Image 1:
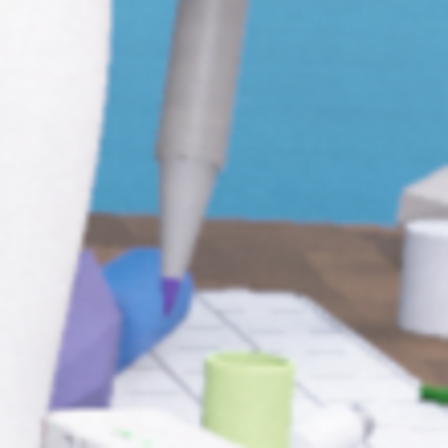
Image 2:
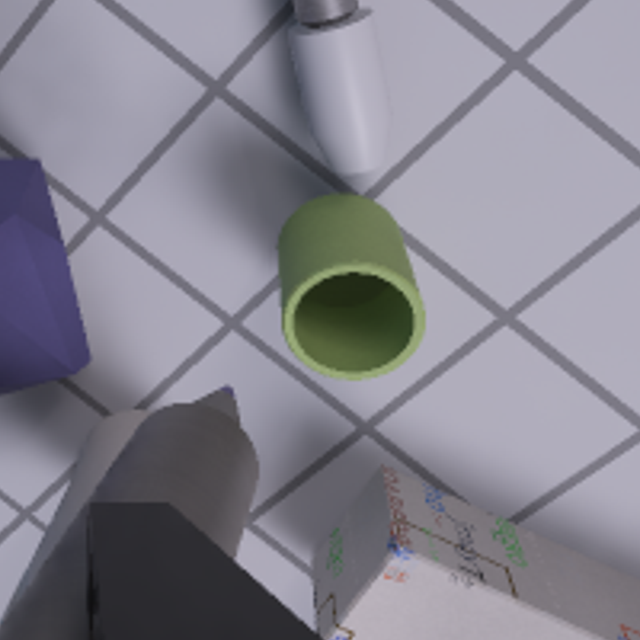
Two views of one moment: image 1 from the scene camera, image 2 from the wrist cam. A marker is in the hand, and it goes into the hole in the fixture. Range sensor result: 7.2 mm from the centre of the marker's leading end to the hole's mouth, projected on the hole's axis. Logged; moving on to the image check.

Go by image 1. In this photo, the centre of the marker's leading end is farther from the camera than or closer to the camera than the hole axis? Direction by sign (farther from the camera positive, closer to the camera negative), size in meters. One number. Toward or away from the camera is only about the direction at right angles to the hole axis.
0.004

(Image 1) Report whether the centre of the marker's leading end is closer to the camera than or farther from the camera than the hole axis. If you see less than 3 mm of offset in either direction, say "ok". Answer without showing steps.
Farther

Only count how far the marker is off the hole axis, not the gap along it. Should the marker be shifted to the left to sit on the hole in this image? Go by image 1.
No

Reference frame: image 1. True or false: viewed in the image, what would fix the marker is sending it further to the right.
True

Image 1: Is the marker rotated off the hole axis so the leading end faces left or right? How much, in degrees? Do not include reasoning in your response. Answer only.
Left, 4°

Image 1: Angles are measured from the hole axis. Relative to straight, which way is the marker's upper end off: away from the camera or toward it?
Its upper end is off away from the camera.

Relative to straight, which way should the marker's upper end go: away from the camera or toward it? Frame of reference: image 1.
Its upper end should go toward the camera.
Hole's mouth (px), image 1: (251, 359)
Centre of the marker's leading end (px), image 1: (166, 316)
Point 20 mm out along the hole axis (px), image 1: (258, 265)
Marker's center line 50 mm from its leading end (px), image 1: (200, 85)
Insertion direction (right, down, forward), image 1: [-0.05, 0.98, 0.21]
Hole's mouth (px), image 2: (352, 323)
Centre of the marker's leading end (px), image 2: (228, 390)
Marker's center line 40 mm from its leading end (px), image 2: (182, 484)
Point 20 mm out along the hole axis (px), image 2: (365, 396)
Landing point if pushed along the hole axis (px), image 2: (229, 365)
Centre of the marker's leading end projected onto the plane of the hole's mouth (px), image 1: (163, 349)
